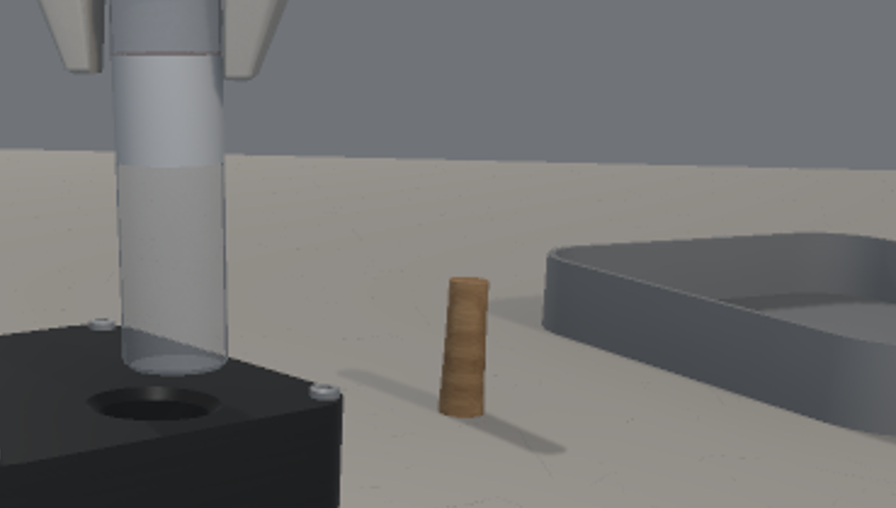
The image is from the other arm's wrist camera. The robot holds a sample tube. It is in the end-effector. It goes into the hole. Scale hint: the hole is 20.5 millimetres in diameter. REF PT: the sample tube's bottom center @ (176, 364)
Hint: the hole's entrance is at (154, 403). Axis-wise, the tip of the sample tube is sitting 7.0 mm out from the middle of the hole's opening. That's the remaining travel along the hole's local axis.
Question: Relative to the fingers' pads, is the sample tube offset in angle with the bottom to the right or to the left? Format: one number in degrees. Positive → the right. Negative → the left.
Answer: 2.0
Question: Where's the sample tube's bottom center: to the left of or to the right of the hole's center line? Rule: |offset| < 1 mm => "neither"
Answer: Right
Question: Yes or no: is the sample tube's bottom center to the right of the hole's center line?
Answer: Yes
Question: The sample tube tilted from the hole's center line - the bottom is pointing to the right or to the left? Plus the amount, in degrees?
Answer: Right, 1.9°
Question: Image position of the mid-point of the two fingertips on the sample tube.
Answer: (162, 76)
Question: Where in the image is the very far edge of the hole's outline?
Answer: (154, 389)
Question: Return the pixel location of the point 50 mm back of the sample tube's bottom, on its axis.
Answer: (167, 73)
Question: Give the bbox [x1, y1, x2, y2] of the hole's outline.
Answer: [96, 389, 211, 417]
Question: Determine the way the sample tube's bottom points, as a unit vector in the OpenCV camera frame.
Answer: [0.00, 0.95, 0.32]
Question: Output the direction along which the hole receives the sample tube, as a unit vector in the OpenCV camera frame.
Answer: [-0.04, 0.94, 0.33]
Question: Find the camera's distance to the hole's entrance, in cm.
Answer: 30.4 cm
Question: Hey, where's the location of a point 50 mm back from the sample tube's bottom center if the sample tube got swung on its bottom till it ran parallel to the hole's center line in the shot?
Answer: (177, 73)
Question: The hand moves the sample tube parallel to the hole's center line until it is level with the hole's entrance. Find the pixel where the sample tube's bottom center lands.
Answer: (175, 403)
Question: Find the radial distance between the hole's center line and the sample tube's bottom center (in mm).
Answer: 3.9 mm
